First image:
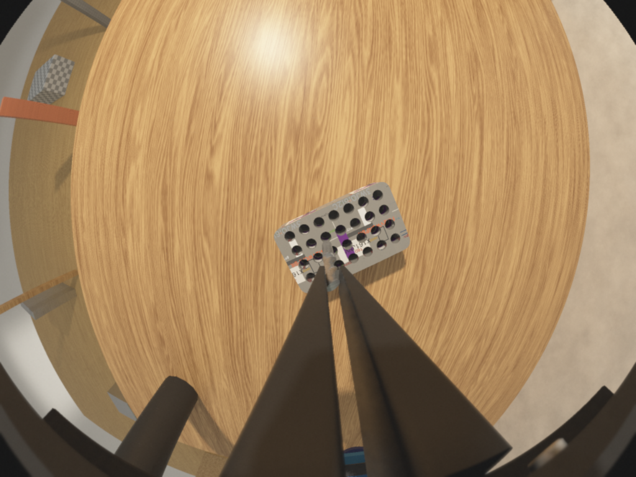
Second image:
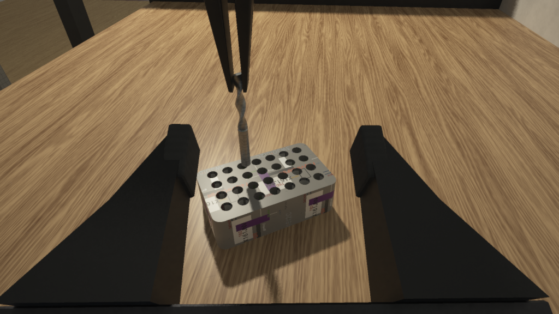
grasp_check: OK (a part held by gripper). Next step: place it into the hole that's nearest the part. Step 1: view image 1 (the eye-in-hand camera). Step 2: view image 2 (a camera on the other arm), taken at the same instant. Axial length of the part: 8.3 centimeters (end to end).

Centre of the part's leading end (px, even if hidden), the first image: (326, 245)
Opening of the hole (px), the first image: (325, 237)
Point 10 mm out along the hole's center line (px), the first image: (326, 239)
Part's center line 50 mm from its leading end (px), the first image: (329, 264)
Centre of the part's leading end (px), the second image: (246, 164)
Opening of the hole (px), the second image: (247, 175)
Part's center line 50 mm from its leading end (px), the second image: (241, 114)
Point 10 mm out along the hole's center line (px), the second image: (246, 166)
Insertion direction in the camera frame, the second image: [0.01, 0.78, 0.62]
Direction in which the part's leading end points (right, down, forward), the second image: [0.01, 0.78, 0.62]
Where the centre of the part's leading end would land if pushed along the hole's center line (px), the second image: (247, 177)
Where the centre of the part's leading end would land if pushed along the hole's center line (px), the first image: (326, 240)

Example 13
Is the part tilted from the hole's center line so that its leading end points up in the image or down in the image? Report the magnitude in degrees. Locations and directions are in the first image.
0°

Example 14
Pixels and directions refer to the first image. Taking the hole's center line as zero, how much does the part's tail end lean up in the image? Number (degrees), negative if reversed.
0

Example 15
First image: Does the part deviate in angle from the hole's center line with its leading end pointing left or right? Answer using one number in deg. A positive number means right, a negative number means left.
0
